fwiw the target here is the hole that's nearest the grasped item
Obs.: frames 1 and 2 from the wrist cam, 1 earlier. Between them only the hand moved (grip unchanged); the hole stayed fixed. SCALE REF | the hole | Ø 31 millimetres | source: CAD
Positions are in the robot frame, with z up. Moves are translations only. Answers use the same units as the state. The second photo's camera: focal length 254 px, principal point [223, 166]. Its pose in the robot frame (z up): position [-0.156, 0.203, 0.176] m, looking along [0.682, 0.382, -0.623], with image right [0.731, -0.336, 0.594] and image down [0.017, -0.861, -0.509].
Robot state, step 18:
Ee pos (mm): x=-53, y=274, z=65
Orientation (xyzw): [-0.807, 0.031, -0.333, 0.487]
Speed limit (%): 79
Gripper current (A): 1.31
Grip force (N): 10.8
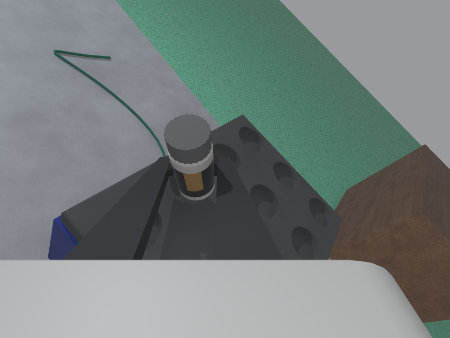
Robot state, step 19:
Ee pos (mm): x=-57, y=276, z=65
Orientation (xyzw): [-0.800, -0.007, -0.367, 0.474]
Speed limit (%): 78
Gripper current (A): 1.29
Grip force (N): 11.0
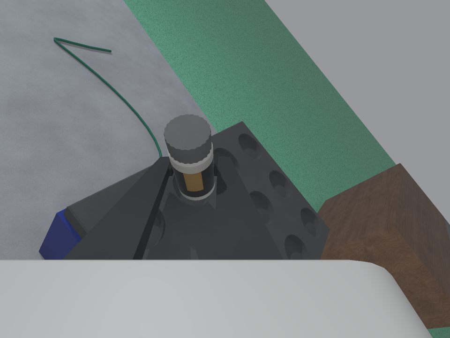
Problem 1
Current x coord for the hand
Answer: -57 mm

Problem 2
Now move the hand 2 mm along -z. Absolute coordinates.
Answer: x=-57, y=276, z=63
